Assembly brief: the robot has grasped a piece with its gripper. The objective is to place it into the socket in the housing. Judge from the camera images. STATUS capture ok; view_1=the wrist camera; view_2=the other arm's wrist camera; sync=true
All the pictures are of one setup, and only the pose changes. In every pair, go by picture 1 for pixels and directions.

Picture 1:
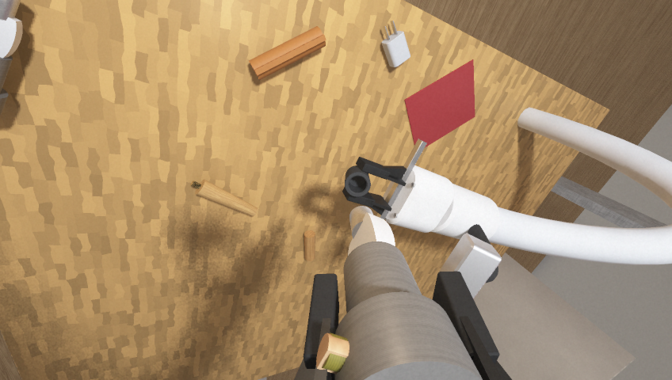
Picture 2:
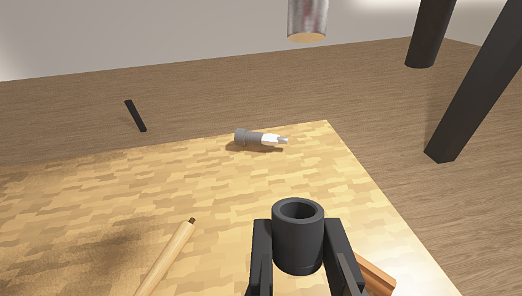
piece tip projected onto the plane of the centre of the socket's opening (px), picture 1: x=357, y=181
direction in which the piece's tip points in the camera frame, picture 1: [-0.05, -0.32, 0.95]

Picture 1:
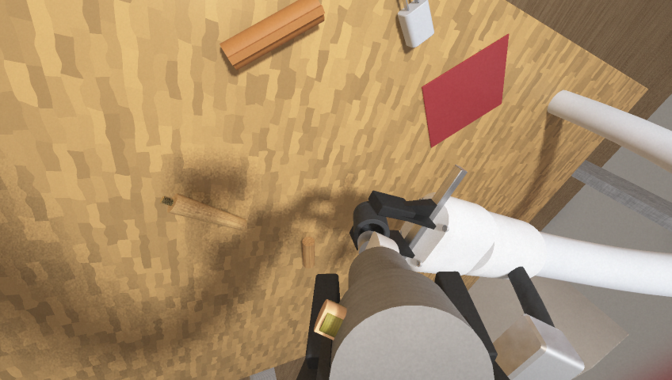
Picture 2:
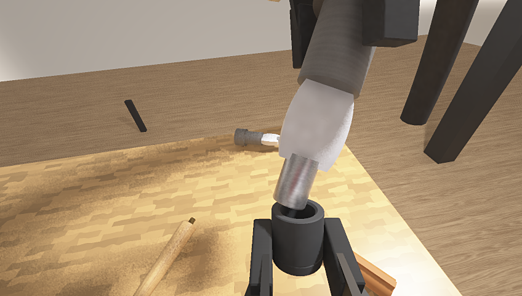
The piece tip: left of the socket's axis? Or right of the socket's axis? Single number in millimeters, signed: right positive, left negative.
-2
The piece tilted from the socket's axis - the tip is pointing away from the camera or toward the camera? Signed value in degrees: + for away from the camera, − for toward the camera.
21.0
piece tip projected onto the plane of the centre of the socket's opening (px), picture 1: x=368, y=239
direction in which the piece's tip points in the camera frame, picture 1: [0.01, -0.07, 1.00]

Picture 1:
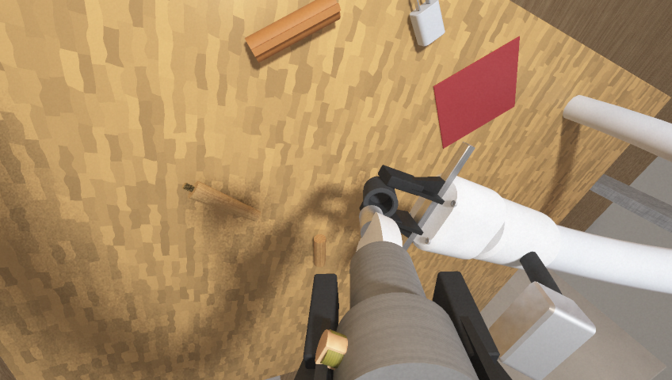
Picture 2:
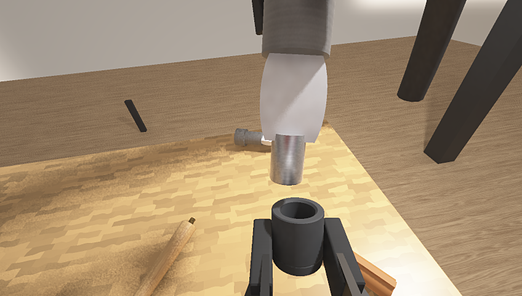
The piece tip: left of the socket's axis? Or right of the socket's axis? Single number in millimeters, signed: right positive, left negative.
-7
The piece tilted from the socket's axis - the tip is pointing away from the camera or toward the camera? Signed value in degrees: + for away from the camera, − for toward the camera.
2.5
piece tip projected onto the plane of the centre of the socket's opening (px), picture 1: x=370, y=207
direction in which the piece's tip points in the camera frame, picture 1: [0.02, -0.32, 0.95]

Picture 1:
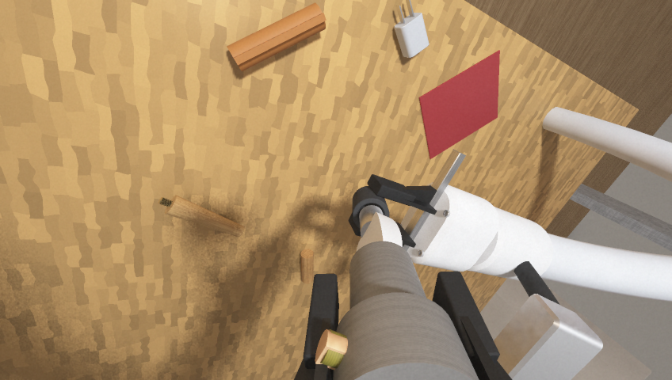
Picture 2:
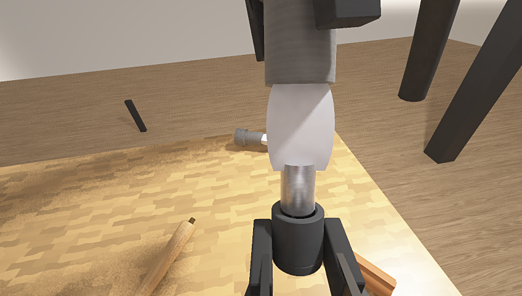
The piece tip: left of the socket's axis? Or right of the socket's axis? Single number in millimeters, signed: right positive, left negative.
0
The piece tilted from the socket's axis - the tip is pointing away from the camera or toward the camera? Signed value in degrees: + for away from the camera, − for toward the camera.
0.0
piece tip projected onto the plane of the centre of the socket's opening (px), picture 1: x=371, y=215
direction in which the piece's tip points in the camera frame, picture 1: [0.02, -0.32, 0.95]

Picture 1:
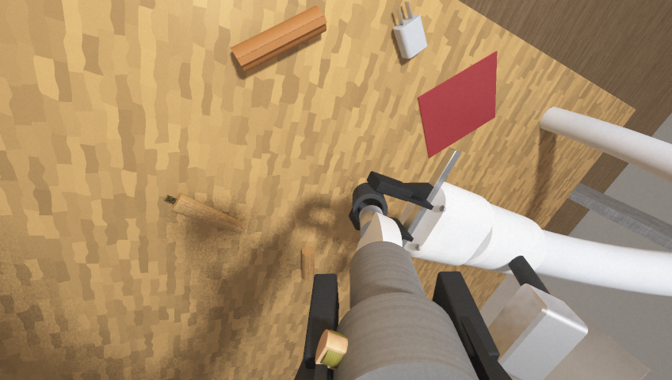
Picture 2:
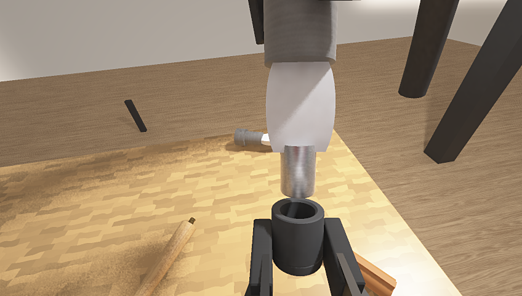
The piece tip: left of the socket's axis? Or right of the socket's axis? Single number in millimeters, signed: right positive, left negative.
0
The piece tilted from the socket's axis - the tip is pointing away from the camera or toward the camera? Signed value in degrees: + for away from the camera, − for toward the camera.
0.0
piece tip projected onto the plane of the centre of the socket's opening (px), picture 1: x=370, y=210
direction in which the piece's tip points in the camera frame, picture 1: [0.02, -0.32, 0.95]

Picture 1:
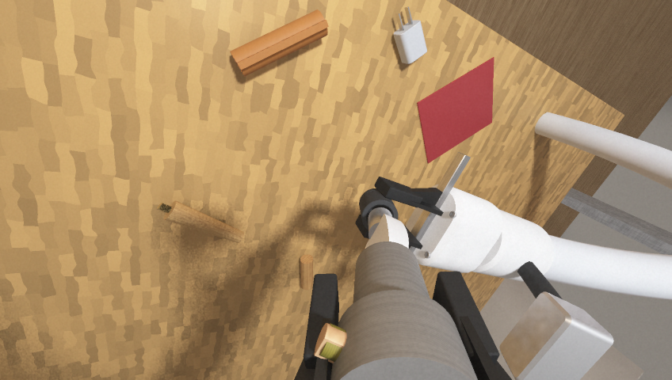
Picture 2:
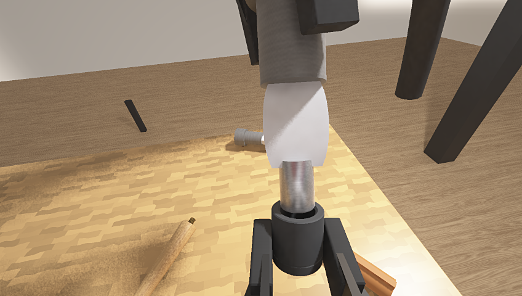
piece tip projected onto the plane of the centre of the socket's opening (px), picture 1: x=379, y=217
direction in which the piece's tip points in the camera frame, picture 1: [0.08, -0.30, 0.95]
